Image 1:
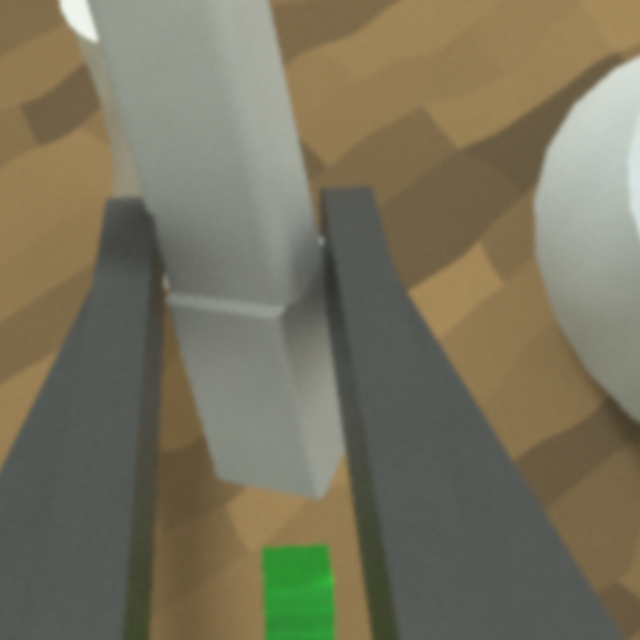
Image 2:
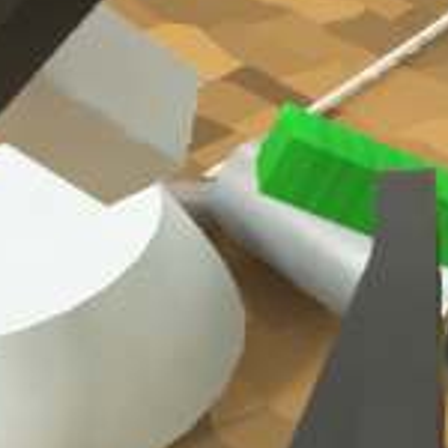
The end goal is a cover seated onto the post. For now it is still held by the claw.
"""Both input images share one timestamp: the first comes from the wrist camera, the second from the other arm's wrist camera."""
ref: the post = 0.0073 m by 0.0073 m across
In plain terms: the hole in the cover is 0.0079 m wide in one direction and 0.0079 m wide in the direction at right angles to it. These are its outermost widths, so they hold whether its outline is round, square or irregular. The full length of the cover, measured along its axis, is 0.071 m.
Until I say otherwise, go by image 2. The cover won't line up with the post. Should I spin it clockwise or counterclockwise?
Spin it 27.1° counterclockwise.
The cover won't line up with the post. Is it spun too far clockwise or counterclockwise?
It's spun 27.1° too far clockwise.
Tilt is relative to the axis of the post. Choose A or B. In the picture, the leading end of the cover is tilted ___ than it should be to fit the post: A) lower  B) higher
A
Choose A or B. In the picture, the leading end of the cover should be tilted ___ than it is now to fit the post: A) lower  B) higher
B
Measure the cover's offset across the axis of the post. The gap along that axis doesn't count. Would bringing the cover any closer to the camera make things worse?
No
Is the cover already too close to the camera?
No
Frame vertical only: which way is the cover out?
Toward the bottom
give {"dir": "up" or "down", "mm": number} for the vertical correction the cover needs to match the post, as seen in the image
{"dir": "up", "mm": 4.1}
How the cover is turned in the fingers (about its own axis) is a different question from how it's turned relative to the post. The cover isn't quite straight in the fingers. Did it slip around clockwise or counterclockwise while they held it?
It slipped around clockwise, 25.8 degrees.
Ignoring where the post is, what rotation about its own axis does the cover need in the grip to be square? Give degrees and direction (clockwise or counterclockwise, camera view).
25.8° counterclockwise
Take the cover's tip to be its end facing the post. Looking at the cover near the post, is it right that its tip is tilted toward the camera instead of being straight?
No
